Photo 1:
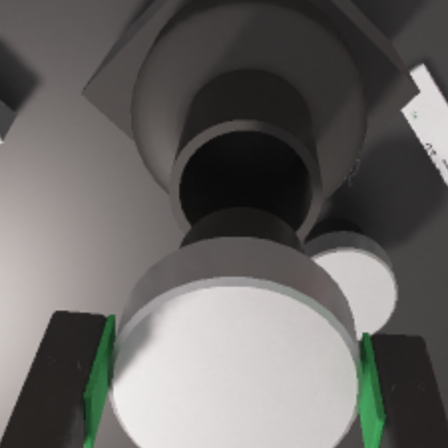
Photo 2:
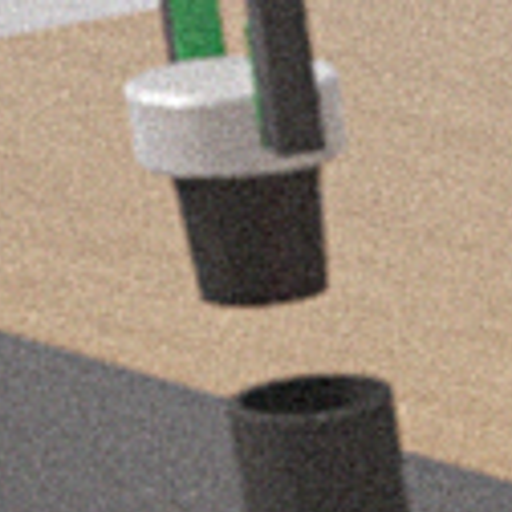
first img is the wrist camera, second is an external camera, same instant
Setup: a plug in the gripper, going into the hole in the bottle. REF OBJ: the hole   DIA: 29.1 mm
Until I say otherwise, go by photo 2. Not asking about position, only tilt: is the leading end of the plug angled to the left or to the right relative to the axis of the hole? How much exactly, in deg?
0.0°
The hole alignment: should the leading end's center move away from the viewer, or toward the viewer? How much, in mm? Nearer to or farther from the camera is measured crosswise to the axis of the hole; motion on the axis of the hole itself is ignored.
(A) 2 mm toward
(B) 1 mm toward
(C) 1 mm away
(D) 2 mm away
D
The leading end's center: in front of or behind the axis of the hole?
in front
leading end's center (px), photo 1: [241, 266]
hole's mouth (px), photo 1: [245, 193]
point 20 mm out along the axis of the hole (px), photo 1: [243, 233]
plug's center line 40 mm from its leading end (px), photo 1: [235, 384]
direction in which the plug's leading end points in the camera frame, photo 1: [0.06, -0.37, 0.93]
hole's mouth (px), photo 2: [310, 395]
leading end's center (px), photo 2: [265, 291]
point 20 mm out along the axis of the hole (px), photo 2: [296, 298]
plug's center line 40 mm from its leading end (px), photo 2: [233, 88]
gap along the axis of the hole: 22 mm
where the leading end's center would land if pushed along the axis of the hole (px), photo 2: [281, 400]
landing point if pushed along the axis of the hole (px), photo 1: [243, 218]
